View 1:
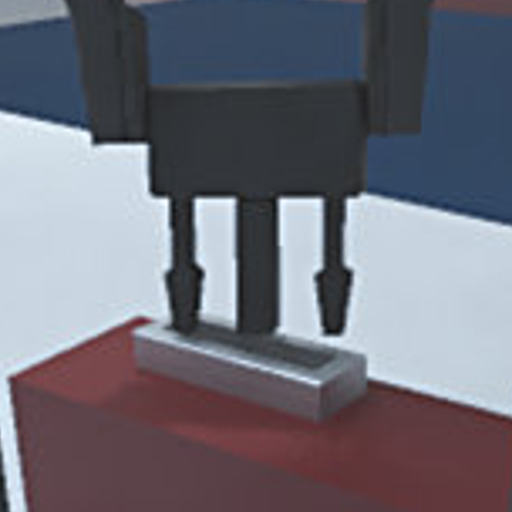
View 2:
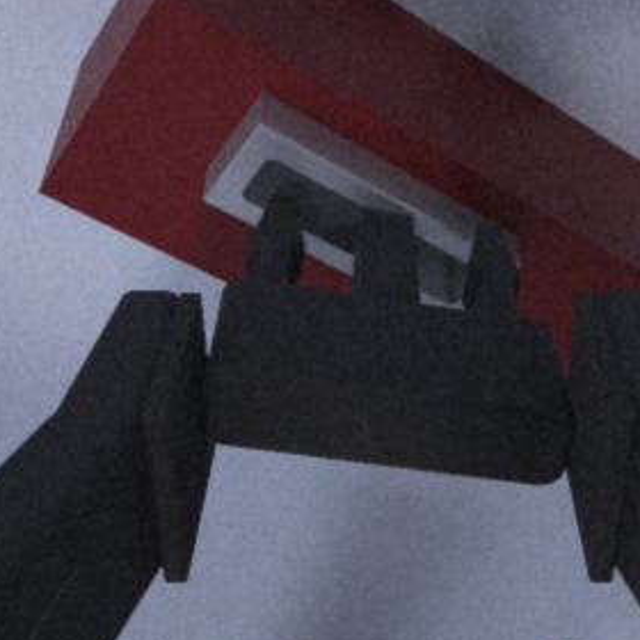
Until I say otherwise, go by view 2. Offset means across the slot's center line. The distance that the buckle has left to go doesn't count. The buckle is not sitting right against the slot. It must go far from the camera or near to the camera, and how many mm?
Far from the camera, by 1.5 mm.
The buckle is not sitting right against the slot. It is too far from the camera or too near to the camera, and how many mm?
Too near to the camera, by 1.5 mm.
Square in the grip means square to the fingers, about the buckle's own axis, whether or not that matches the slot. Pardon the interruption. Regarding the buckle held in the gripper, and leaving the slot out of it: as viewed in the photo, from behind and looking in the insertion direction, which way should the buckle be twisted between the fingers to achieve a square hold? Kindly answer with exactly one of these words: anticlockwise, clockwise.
anticlockwise
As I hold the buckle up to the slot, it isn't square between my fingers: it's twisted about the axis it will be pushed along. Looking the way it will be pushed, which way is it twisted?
Clockwise
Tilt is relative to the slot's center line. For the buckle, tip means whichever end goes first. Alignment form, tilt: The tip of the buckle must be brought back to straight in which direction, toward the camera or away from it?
The tip must be brought back 12° toward the camera.
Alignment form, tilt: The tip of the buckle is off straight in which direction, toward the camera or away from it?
The tip is off straight by 12° away from the camera.
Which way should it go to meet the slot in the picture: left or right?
Left
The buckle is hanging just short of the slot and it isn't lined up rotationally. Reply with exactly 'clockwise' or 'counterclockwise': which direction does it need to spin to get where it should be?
clockwise
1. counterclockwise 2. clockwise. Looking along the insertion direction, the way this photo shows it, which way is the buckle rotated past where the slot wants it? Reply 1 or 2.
1
